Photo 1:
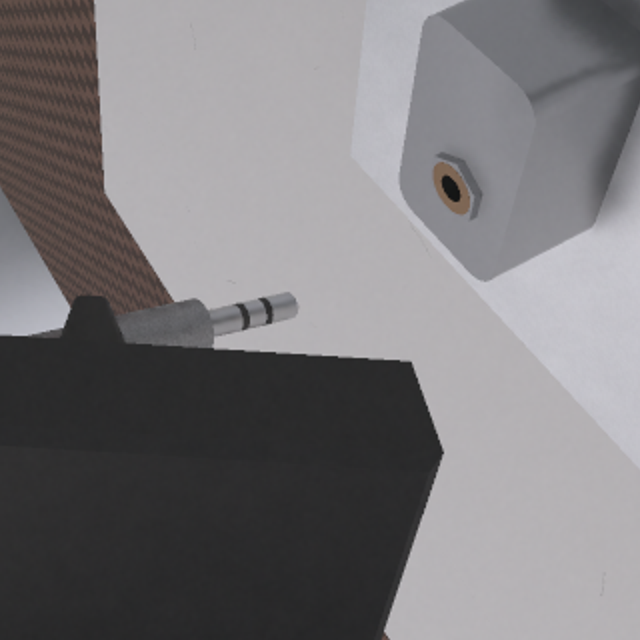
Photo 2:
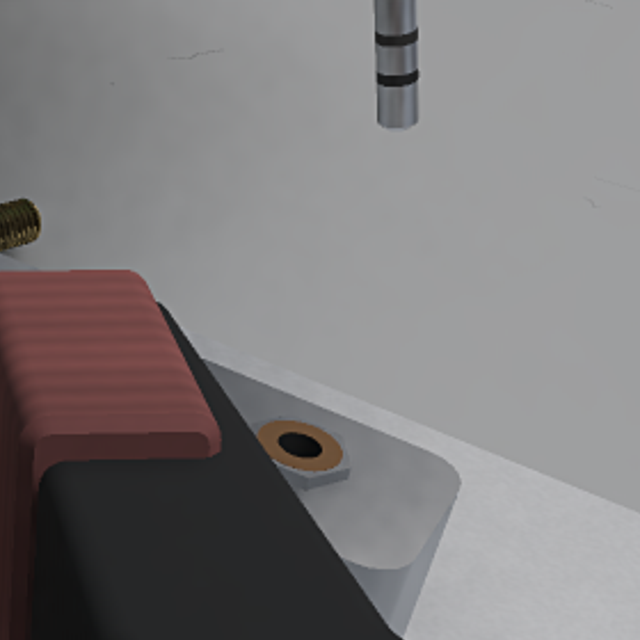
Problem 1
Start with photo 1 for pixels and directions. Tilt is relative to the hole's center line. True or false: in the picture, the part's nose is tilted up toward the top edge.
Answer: False
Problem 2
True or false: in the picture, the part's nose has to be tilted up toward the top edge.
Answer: True
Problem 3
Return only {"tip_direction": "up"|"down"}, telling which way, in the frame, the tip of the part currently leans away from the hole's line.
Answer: {"tip_direction": "down"}
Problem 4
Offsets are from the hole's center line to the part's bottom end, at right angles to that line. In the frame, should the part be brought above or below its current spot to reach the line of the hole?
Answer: Above
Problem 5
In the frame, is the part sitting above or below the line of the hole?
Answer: Below
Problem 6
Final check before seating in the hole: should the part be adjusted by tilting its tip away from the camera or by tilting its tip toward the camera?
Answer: It should be adjusted by tilting its tip 14° toward the camera.
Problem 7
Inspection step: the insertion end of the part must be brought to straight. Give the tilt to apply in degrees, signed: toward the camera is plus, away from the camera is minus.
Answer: 14°
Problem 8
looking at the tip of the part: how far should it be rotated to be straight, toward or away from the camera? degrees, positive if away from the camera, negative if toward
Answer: -14°
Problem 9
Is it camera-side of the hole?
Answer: Yes.
